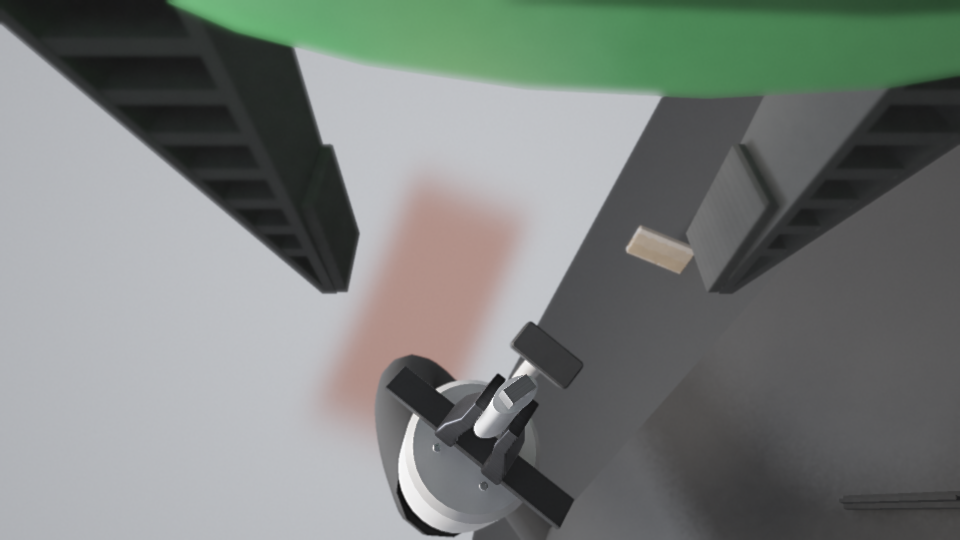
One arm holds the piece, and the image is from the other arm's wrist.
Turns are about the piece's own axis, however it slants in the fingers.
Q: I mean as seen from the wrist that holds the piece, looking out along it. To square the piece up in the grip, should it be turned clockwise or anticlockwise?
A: Clockwise
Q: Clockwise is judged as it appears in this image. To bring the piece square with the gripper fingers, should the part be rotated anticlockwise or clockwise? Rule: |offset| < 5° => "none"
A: Anticlockwise
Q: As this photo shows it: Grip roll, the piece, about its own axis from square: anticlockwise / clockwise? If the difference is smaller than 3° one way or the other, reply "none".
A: Clockwise
